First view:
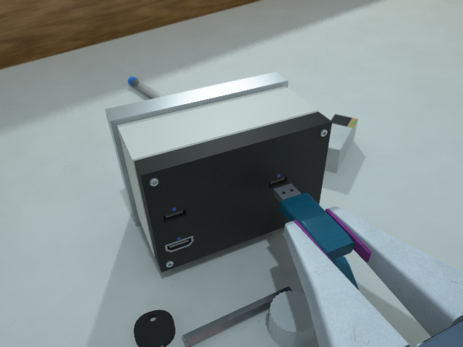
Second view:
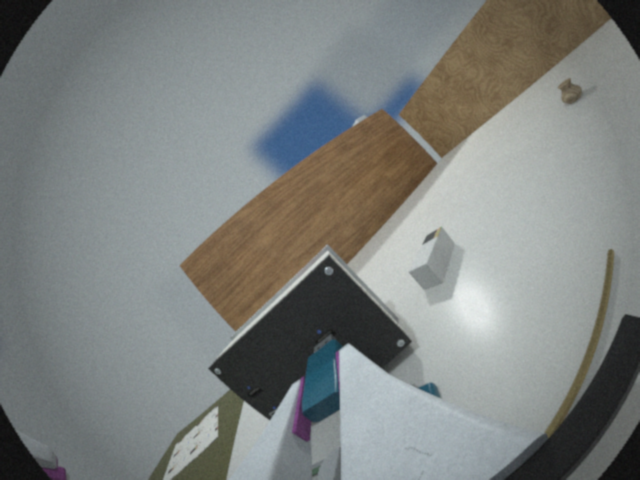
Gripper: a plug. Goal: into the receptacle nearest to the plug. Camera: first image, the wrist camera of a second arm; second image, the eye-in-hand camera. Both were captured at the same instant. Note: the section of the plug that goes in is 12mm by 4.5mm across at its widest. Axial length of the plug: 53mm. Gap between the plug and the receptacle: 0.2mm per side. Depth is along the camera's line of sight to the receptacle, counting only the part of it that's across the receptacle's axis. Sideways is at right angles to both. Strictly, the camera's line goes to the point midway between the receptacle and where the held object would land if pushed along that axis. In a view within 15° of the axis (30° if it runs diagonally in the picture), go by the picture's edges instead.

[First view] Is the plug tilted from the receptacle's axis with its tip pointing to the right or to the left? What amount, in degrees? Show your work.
Tip at (282, 188)
50 mm back along its center line: (336, 248)
If it were straight, that would be at (336, 248)
The difference has a component of 0.0 px to the left
At about 2.1 px/mm, that's 0.0 / 2.1 = 0.0 mm
Its back end leans asin(0.0 / 50) = 0° that way
=> 0°
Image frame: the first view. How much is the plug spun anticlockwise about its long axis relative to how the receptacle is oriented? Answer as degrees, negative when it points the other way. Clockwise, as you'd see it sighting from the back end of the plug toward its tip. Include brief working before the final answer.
Across its tip, its midline runs from (273, 191) to (291, 186)
Matched to the receptacle, that would run from (273, 191) to (291, 185)
So it's rolled about 2° clockwise
=> -2
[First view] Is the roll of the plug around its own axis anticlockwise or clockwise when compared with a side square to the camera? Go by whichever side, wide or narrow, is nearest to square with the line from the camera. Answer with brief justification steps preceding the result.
Across its tip, its midline runs from (273, 191) to (291, 186)
Square to the camera, that would run from (274, 195) to (289, 181)
So it's rolled about 35° clockwise
=> Clockwise
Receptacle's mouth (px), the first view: (278, 182)
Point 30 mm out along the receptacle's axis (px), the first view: (307, 214)
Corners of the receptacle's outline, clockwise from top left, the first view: (268, 182), (287, 176), (287, 183), (268, 189)
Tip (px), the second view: (325, 343)
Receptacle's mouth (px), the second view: (325, 337)
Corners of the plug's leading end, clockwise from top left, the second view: (314, 346), (330, 333), (336, 339), (320, 352)
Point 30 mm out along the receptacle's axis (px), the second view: (326, 365)
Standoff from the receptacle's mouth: 5.5 mm
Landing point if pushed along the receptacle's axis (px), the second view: (325, 338)
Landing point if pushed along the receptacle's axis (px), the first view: (277, 183)
